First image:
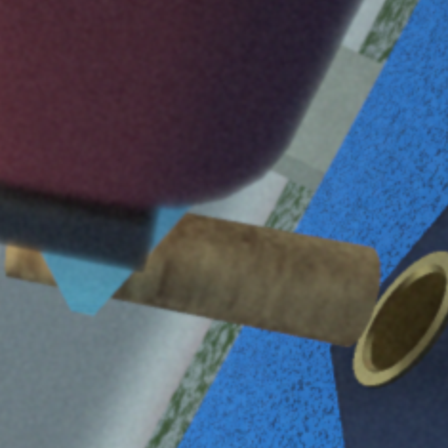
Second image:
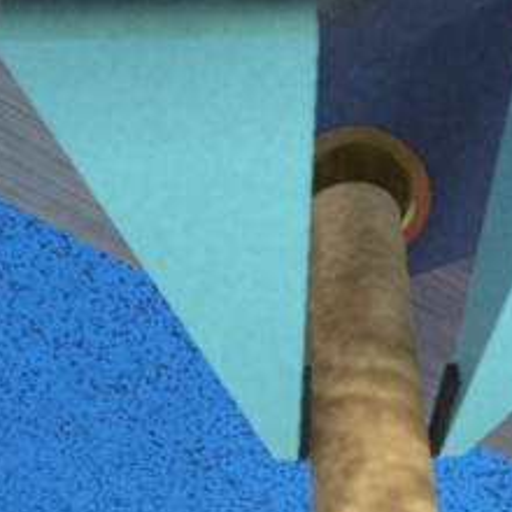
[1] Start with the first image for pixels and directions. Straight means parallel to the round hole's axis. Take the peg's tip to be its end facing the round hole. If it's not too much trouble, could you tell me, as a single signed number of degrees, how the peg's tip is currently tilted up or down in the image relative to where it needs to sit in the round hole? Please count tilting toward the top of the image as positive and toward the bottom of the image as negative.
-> +16°
